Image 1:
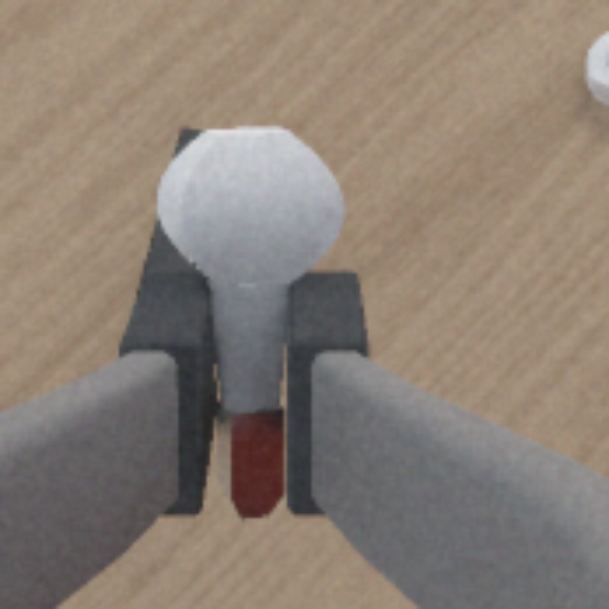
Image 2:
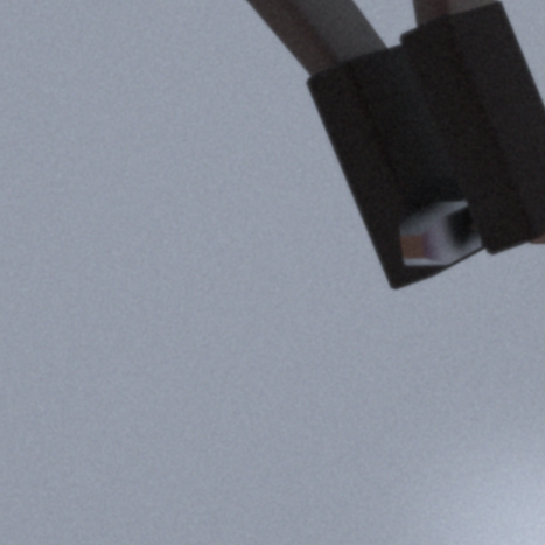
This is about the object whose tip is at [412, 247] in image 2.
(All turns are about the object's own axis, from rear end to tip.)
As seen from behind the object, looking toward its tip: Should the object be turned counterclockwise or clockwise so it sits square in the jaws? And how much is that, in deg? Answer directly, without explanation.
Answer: 17 deg clockwise
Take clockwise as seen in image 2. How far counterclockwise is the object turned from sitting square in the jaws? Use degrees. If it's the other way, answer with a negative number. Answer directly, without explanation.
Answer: -17
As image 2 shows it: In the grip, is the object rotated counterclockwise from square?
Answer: no
